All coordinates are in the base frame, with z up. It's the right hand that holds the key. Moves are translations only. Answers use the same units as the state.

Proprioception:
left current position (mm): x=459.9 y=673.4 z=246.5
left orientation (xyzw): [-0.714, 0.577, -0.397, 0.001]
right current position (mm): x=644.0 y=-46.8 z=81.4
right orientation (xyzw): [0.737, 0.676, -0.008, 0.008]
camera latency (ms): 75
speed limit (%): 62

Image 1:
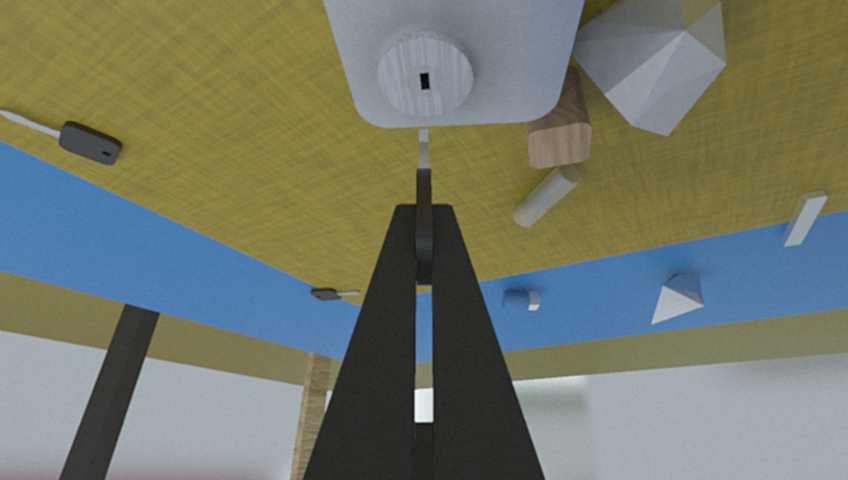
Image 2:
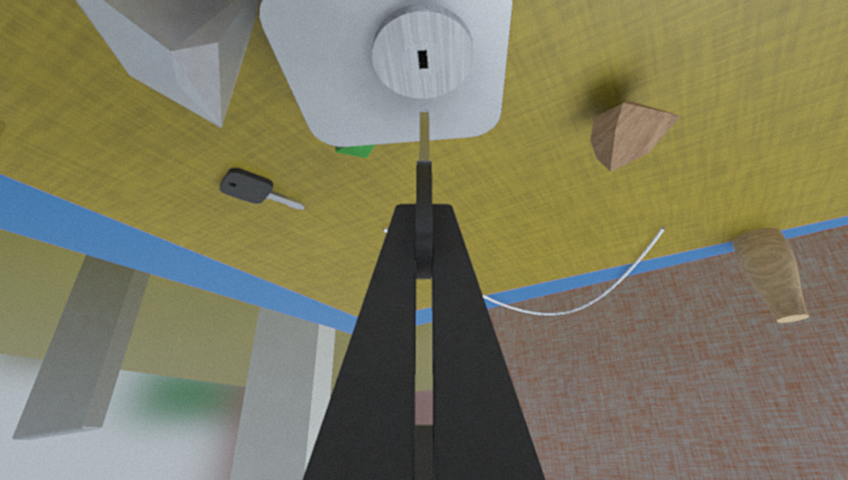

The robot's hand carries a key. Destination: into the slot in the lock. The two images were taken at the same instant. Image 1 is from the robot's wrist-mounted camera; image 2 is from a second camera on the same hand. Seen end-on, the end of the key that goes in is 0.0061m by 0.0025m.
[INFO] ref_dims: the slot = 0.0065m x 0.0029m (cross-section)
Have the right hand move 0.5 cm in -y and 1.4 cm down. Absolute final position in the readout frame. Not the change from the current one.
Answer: x=644.0 y=-51.8 z=67.4
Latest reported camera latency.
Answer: 75 ms
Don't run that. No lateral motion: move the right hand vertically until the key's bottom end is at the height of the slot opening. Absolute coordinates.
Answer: x=644.0 y=-46.8 z=61.0
